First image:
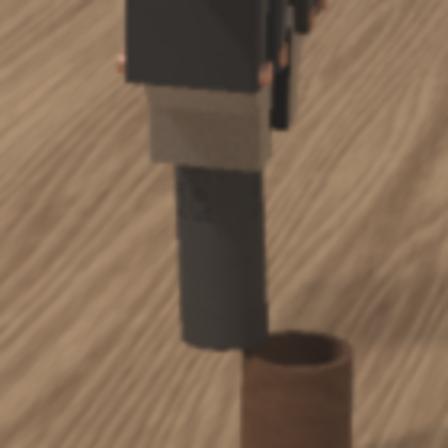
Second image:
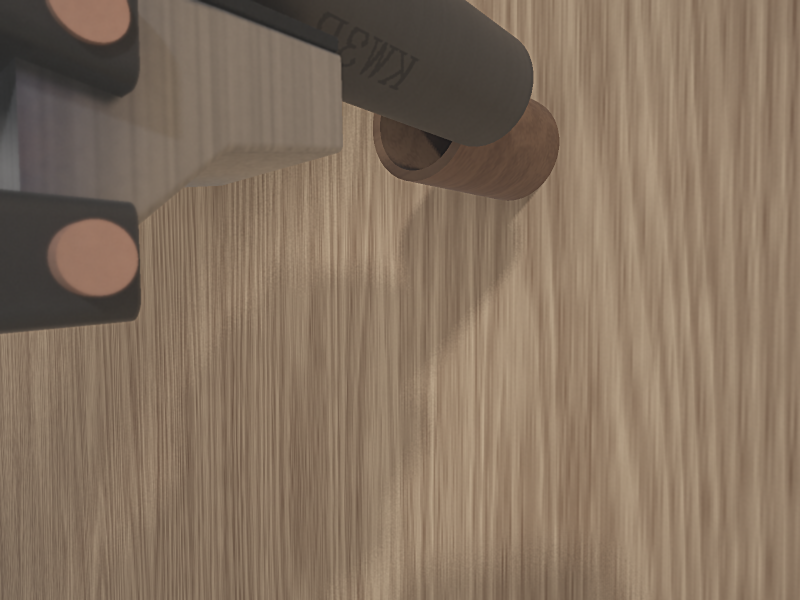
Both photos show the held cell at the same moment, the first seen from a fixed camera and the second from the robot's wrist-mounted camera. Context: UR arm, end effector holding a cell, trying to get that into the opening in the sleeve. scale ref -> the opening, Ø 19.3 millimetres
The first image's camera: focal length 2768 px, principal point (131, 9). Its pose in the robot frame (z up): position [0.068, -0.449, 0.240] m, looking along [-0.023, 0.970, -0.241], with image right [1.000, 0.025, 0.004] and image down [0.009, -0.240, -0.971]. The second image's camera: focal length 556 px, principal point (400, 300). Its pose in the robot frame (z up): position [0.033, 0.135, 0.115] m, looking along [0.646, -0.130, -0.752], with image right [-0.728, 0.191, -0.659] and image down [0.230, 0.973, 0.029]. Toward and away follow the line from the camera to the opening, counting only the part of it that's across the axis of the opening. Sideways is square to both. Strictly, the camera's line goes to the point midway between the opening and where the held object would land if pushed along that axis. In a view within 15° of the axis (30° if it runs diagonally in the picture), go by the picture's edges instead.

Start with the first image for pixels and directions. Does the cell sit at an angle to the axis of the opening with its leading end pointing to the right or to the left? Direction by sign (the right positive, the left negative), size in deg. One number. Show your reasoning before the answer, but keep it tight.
Leading end at (224, 337)
30 mm back along its center line: (219, 198)
If it were straight, that would be at (226, 198)
The difference has a component of 6.7 px to the left
At about 4.89 px/mm, that's 6.7 / 4.89 = 1.4 mm
Its tail end leans asin(1.4 / 30) = 3° that way, so its leading end points to the right
=> +3
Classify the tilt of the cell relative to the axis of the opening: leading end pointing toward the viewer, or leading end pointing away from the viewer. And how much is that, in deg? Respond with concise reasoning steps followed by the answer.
If it were straight, the cell would be seen about 69° from end-on
It's seen about 70° from end-on
Its tail end leans 70 - 69 = 1° away from the viewer, so its leading end points toward the viewer
=> 1 degree toward
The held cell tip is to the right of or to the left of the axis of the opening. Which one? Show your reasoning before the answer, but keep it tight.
Leading end at (224, 337), opening at (297, 350)
Gap along the axis ≈ 1.6 mm
Pushed straight in, it lands at (224, 344)
Its miss has a component of 73.1 px to the left
Scale that way ≈ 4.84 px/mm
Offset = 73.1 / 4.84 = 15.1 mm
=> left
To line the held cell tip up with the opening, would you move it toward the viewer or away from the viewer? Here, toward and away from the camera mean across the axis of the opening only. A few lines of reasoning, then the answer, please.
The first image: leading end at (224, 337), opening at (297, 350)
The second image: leading end at (483, 90), opening at (417, 117)
Let g be the gap along the axis, d the offset away from the first image's camera, and s the offset to the right in the first image
s ≈ -15.1 mm
In the first image it looks 2.3 mm out along the axis: 0.93 g + 0.36 d = 2.3
In the second image it looks -7.3 mm across the axis (down is positive): 0.79 d + 0.61 s = -7.3
Solving: g = 1.5 mm, d = 2.4 mm
=> toward
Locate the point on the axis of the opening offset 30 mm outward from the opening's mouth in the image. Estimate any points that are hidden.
(300, 211)
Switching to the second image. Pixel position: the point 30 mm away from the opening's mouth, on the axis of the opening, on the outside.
(286, 72)
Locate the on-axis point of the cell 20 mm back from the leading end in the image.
(409, 51)
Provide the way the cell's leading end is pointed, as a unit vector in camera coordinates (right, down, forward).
[0.62, -0.02, 0.78]
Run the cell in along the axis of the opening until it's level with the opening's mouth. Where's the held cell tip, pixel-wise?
(488, 93)
